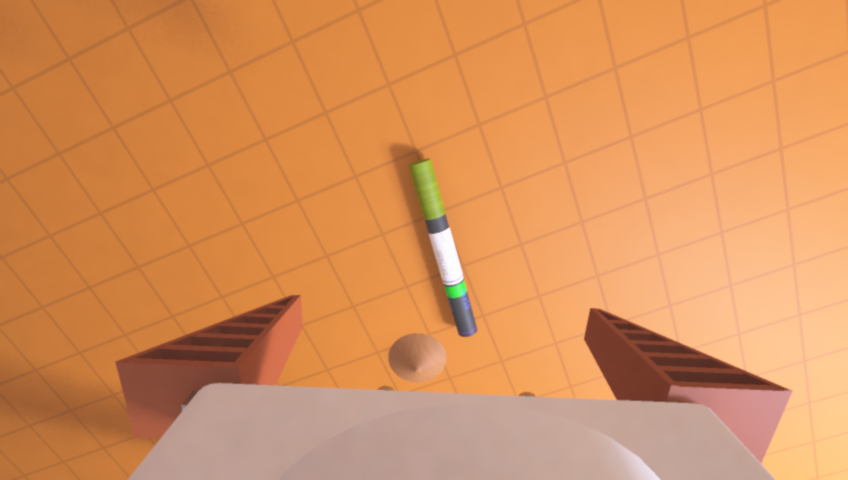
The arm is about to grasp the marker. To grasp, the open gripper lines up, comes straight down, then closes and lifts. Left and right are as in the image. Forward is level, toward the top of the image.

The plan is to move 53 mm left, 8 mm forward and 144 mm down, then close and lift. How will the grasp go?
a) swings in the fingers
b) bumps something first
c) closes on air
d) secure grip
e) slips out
b

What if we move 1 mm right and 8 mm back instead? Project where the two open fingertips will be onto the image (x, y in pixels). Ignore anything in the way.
[306, 330] and [586, 342]
